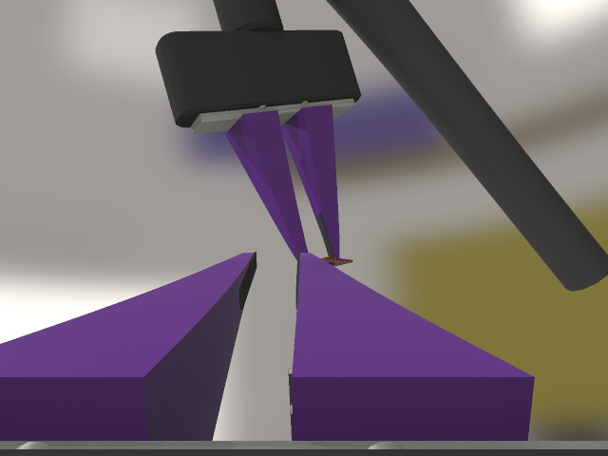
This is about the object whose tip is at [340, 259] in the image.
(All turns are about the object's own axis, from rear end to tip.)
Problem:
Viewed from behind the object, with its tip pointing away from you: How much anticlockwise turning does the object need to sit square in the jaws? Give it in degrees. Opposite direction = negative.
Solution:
-20

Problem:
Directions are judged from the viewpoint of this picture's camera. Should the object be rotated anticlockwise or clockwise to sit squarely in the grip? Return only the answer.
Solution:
anticlockwise

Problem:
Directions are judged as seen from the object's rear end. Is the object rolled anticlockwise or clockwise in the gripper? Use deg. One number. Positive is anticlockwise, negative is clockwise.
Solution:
20
